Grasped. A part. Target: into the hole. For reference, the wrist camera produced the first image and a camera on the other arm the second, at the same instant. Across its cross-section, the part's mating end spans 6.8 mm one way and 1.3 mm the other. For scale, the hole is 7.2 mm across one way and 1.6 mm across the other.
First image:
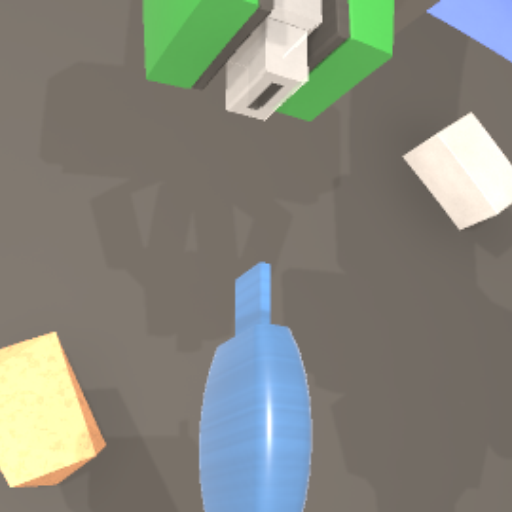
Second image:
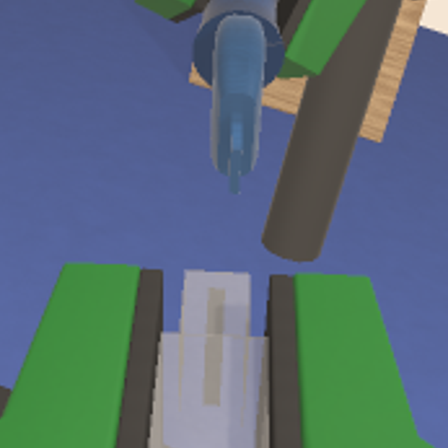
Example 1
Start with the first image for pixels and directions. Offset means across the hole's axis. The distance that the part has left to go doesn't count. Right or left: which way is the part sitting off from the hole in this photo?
left

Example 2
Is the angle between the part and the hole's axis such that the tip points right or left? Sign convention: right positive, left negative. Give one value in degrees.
0
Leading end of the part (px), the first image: [252, 271]
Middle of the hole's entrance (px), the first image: [265, 96]
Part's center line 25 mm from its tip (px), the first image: [251, 465]
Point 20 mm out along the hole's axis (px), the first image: [264, 216]
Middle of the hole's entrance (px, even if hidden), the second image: [215, 316]
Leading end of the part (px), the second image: [235, 171]
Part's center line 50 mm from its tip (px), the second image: [239, 18]
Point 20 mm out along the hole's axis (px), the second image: [221, 206]
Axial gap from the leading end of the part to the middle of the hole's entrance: 28 mm
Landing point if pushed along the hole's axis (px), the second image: [230, 317]
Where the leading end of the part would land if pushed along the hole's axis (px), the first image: [254, 94]
